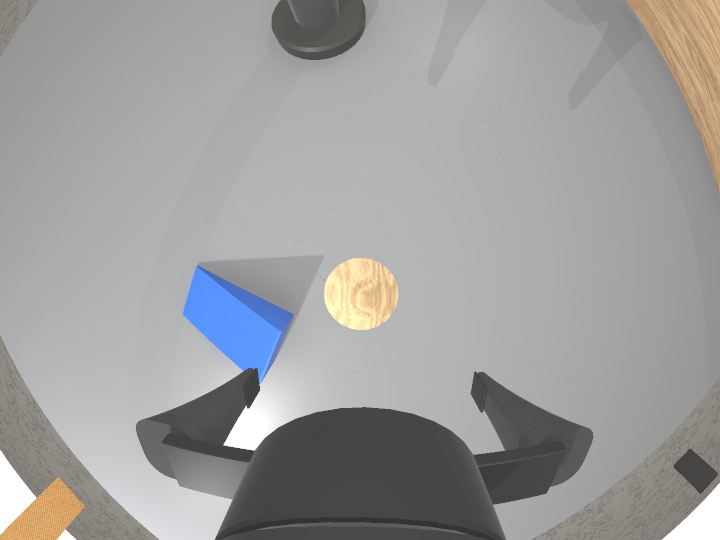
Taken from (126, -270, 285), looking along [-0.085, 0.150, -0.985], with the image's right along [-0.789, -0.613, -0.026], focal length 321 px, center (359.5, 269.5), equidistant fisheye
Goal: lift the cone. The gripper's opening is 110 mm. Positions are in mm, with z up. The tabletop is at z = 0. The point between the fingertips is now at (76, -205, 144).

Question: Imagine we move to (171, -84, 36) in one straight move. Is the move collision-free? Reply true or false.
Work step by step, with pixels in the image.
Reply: Path of the gripper's tip: (365, 385) to (206, 349)
Height above the table: 144 mm to 36 mm
After 168 mm, a finger hits the wedge at (273, 350).
Answer: false

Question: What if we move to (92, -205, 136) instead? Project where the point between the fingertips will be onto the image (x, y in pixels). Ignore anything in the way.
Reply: (340, 360)

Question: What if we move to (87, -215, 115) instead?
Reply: (361, 336)

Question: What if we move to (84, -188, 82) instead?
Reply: (342, 349)

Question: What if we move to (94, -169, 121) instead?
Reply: (304, 388)

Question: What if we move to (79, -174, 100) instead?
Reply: (333, 379)

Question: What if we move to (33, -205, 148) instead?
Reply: (430, 428)

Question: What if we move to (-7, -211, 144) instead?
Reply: (483, 446)

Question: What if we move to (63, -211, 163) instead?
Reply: (395, 411)
